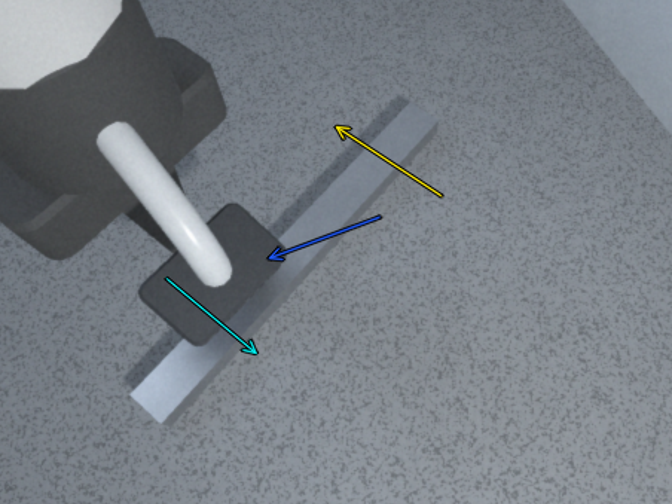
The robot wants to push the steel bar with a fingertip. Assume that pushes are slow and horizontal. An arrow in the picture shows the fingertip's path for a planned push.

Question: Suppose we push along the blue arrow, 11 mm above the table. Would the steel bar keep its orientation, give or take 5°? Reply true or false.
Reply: true

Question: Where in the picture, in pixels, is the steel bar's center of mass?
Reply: (303, 247)

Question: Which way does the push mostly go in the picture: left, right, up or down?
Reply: left

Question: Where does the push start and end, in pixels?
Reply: From (379, 217) to (269, 258)
